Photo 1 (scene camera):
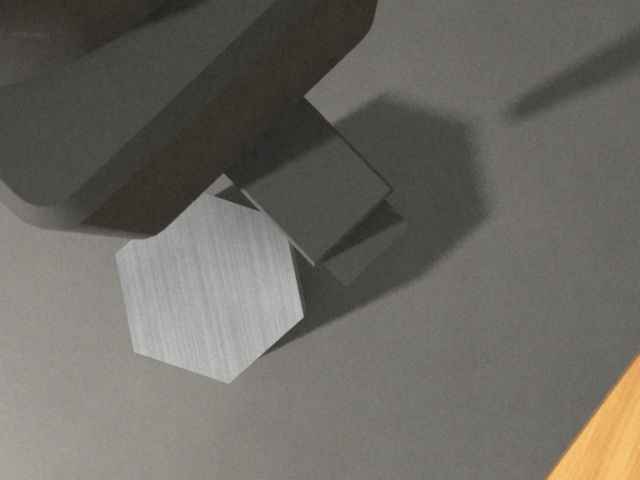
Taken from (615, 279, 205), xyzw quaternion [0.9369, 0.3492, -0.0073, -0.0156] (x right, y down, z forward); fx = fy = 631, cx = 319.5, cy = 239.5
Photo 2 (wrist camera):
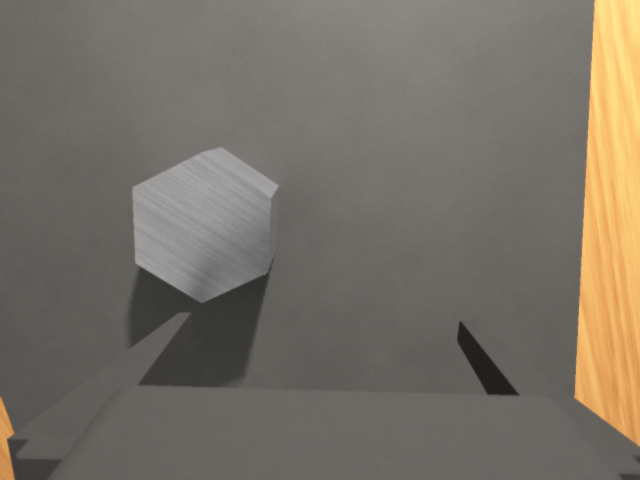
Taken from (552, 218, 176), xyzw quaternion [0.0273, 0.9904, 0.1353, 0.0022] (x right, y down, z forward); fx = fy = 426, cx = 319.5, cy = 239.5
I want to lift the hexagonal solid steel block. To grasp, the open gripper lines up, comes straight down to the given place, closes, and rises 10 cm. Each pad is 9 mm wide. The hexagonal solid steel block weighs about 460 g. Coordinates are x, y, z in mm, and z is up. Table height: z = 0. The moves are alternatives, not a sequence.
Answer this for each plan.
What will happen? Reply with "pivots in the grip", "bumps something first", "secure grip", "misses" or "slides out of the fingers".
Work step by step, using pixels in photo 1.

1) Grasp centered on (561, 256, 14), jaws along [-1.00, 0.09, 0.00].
Open fingertips: (28, 85) and (252, 318)
Their height above the table: 14 mm
Way in: a finger hits the hexagonal solid steel block at (245, 341).
Answer: bumps something first

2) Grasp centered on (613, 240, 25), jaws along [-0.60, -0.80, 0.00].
Open fingertips: (58, 395) and (398, 320)
Their height above the table: 25 mm
Way in: clear.
The fingers overlap it by 5 mm from their tips.
They meet a corner or a slope.
That's too steep for friction to hold.
Answer: slides out of the fingers
